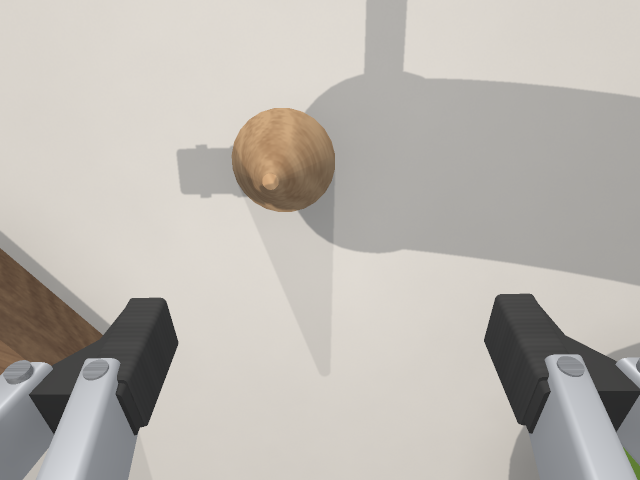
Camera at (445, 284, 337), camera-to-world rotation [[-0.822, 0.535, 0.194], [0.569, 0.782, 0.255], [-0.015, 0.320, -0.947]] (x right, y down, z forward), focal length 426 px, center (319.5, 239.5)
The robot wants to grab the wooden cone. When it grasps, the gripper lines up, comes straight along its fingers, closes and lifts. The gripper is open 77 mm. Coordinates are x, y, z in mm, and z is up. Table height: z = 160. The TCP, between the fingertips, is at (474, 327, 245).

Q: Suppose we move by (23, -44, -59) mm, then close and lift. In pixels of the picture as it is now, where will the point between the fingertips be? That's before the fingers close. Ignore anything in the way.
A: (207, 179)

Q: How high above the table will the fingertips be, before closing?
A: 26 mm

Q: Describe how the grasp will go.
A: It's held firmly, and lifts cleanly.
